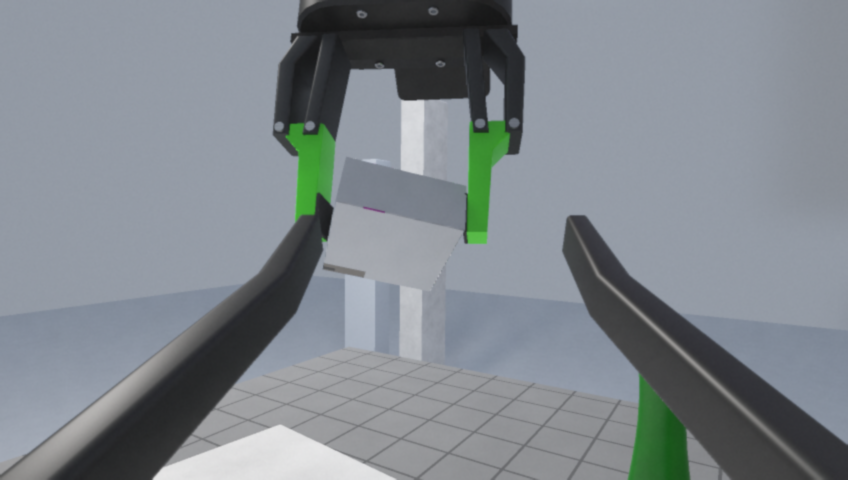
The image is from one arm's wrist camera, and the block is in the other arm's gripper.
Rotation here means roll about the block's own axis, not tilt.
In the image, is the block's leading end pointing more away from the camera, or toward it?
toward

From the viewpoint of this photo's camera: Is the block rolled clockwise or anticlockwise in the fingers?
clockwise

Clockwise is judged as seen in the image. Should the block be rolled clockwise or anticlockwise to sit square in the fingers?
anticlockwise
